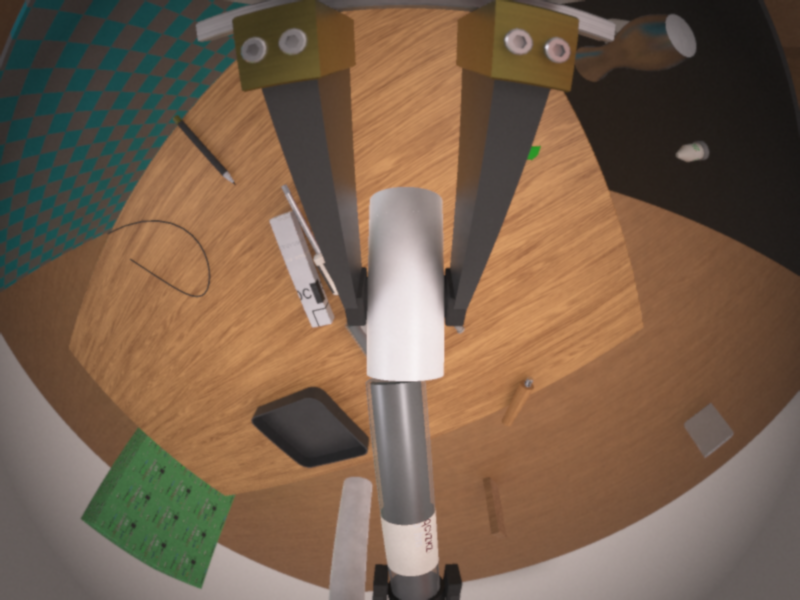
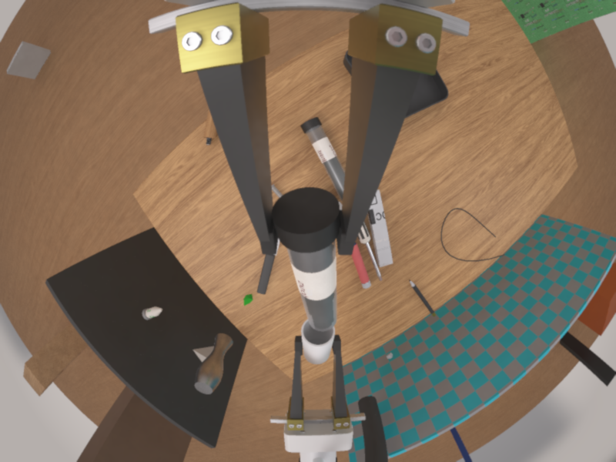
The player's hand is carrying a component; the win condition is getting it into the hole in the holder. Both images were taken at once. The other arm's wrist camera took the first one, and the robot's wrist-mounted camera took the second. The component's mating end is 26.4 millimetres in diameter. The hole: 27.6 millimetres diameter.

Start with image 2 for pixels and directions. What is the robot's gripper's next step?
Tilt the component's back end 5° right and 3° farther from the camera, pivoting on its tip. Shift the component 3 mm left and 11 mm closer to the camera. Then guide it straight in.
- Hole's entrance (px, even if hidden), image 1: [405, 373]
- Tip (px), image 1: [395, 377]
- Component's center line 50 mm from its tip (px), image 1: [404, 480]
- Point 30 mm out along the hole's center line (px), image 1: [404, 442]
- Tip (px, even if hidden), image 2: [322, 318]
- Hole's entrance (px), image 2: [318, 330]
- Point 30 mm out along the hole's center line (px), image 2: [319, 317]
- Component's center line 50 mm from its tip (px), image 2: [318, 294]
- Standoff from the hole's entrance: 4 mm
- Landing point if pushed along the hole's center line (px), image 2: [322, 319]
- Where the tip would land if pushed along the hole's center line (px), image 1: [395, 369]

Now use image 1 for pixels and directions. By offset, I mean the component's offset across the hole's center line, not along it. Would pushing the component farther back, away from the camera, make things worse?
Yes

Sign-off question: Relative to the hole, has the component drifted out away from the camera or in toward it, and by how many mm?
Out away from the camera, 11 mm
